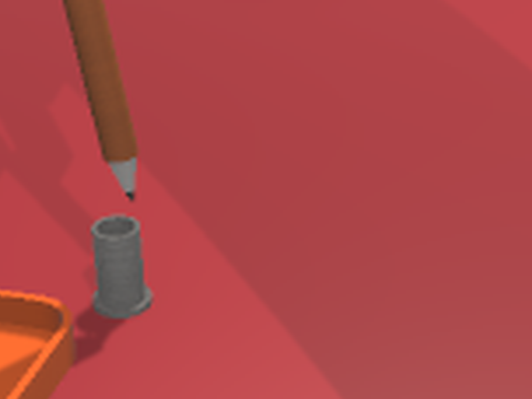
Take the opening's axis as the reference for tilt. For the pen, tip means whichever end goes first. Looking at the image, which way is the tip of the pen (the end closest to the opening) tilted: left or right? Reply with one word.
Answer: right
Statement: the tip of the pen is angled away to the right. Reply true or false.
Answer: true
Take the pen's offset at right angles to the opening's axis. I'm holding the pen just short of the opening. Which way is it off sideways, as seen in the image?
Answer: Right.
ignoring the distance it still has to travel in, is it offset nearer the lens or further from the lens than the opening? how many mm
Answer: nearer the lens, 3.7 mm
